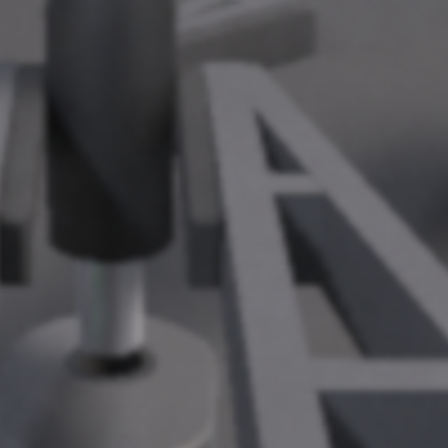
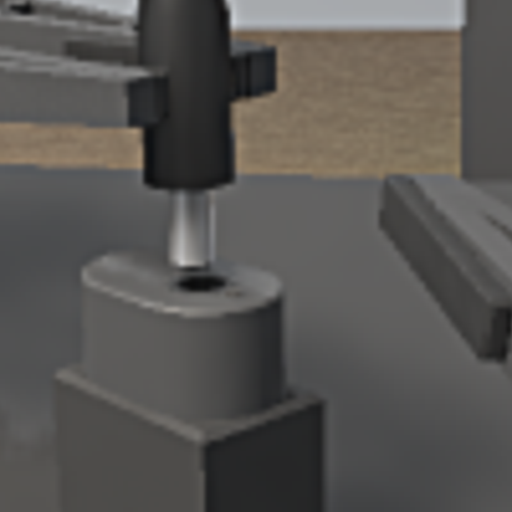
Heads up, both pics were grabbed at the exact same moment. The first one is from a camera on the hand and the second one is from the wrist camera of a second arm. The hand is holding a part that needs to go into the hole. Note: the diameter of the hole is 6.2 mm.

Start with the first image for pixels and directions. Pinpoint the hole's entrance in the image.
(111, 361)
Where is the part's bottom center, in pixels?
(110, 347)
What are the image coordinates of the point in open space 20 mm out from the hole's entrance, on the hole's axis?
(113, 155)
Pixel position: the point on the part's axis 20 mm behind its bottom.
(110, 140)
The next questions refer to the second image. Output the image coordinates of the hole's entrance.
(201, 283)
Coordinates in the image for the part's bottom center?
(194, 266)
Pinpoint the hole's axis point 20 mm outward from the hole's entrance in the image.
(196, 127)
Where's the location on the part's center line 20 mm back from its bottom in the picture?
(186, 108)
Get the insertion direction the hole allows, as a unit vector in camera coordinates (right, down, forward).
[0.08, 0.97, 0.25]
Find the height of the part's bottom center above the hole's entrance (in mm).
2.0 mm
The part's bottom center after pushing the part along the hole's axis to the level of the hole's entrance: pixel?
(194, 281)
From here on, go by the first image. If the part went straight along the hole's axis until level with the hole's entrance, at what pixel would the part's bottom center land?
(109, 368)
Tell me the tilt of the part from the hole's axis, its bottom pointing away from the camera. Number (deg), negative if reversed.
2
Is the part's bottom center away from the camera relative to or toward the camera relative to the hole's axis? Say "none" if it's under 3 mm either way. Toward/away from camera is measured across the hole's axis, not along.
none
